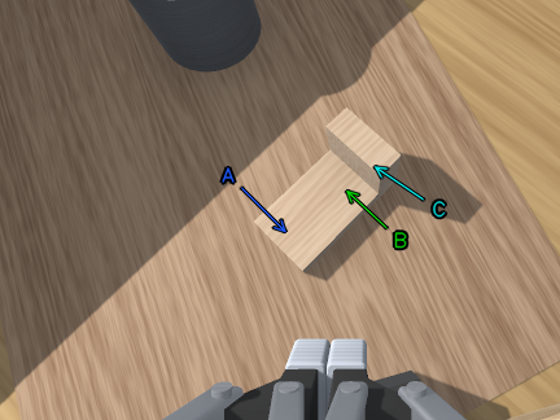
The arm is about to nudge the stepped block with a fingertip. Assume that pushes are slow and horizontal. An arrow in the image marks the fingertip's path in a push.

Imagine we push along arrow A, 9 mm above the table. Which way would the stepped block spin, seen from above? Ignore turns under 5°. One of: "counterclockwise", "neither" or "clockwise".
counterclockwise
